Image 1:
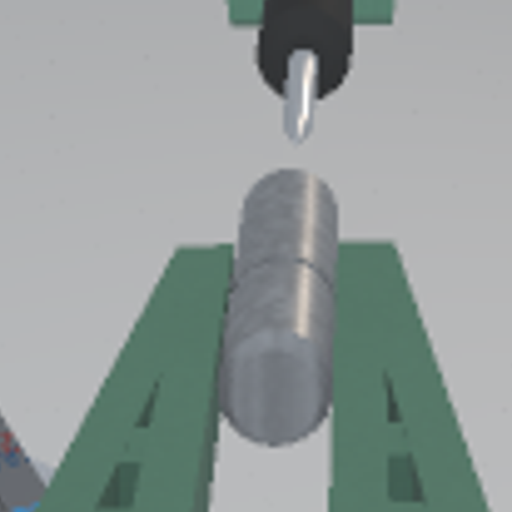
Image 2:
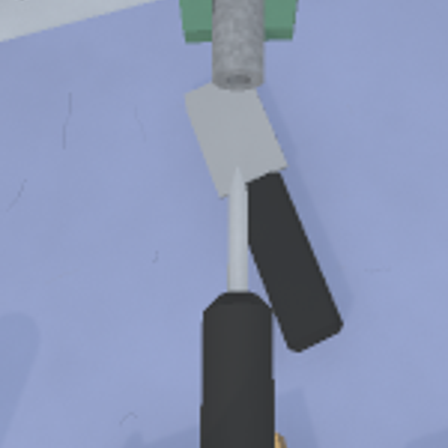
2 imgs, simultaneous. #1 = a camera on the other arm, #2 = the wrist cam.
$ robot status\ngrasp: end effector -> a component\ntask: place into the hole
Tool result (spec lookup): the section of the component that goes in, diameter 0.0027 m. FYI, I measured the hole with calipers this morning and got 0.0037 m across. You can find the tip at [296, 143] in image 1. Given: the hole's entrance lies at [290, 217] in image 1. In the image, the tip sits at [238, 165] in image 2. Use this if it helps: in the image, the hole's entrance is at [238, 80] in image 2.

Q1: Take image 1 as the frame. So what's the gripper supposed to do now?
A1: It's lined up and straight, so push it straight in.

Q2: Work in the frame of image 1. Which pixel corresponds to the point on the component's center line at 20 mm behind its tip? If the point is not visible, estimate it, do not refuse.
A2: [304, 53]

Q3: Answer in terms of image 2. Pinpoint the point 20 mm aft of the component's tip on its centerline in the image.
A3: [237, 314]

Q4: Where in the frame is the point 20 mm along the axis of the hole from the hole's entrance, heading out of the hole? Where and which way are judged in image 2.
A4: [238, 216]

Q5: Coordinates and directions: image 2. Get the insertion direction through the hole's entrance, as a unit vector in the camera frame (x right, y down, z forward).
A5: [-0.04, -0.87, 0.49]

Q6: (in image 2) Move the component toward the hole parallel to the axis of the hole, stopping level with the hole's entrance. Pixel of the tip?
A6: [238, 79]

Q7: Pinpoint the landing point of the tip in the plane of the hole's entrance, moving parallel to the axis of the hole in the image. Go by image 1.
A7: [290, 216]
